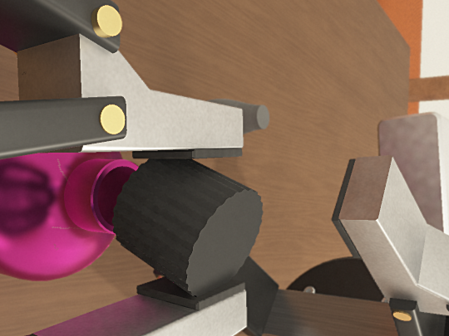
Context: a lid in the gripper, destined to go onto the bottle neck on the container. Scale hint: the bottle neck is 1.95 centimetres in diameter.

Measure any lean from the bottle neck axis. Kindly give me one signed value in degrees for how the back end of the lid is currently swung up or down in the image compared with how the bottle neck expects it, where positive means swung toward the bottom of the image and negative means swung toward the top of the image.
+21.2°
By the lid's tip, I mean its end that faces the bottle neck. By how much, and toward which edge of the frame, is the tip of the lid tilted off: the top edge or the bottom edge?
21.2° toward the top edge
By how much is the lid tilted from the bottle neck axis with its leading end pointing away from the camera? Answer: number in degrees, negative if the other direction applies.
-4.7
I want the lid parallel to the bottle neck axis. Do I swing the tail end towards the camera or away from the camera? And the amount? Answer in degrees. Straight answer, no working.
4.7° towards
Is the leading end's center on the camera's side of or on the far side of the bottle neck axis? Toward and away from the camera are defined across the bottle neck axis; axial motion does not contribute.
Camera's side
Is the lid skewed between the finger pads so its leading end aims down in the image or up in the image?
Up
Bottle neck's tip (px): (123, 196)
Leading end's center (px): (156, 201)
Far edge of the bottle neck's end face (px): (150, 198)
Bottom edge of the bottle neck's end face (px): (119, 234)
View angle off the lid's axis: 53.4°
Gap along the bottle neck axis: 13.9 mm
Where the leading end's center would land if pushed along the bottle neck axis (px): (116, 198)
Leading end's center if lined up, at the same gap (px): (162, 199)
